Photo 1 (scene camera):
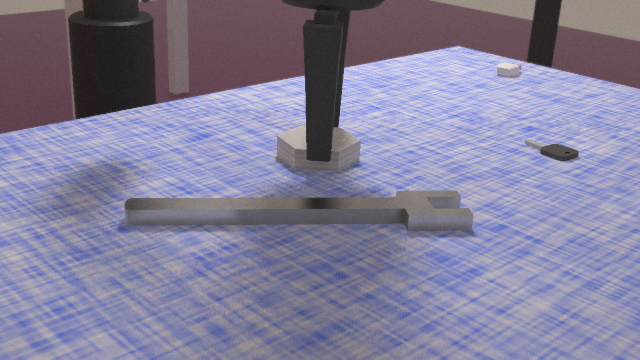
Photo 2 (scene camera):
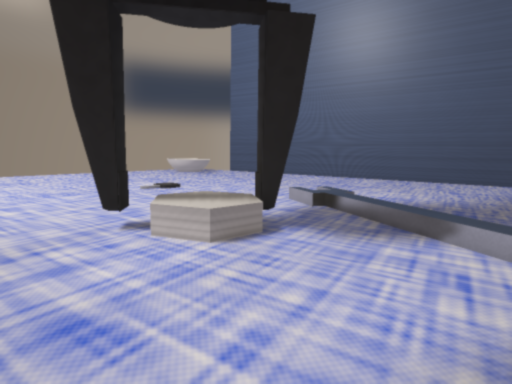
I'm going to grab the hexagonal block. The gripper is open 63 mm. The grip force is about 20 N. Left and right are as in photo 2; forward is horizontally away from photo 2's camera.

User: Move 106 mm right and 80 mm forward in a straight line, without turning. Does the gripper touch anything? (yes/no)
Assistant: yes
